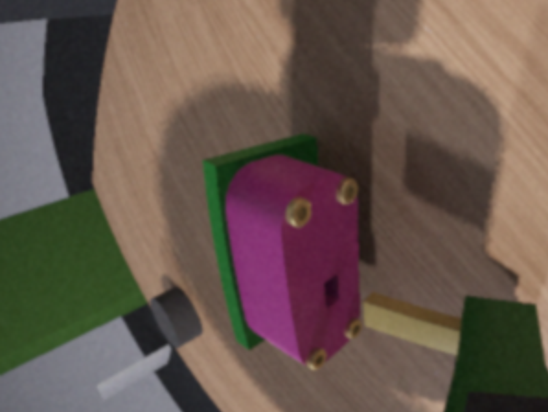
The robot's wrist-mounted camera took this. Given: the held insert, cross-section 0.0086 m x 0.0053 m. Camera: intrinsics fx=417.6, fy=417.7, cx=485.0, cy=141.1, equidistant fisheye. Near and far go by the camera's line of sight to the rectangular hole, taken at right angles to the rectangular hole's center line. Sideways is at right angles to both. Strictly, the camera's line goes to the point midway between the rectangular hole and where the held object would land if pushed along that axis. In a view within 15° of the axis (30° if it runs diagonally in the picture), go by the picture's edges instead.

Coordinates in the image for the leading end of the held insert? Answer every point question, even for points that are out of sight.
(368, 308)

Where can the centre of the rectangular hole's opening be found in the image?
(331, 291)

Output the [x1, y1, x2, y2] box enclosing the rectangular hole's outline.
[323, 273, 339, 309]

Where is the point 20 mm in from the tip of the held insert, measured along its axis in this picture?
(437, 330)

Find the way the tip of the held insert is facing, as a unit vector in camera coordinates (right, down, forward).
[-0.96, -0.16, 0.24]

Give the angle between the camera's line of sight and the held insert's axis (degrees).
66°

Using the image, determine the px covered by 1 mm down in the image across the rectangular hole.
3.4

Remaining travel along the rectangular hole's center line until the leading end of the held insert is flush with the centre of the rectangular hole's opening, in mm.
12.9 mm

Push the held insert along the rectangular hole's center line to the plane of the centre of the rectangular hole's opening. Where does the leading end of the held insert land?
(332, 291)

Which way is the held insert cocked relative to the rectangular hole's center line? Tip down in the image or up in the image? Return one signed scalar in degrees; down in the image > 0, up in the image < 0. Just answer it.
+5

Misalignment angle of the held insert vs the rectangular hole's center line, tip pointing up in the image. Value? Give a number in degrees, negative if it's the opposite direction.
-5

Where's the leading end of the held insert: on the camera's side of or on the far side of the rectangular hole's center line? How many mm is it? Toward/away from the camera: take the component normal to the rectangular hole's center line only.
Far side, 0.1 mm

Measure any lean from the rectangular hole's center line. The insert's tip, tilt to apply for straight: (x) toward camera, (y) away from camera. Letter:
y

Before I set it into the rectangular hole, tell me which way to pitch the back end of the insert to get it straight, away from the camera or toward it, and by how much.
Toward the camera by 5°

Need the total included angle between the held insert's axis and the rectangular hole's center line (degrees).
7°
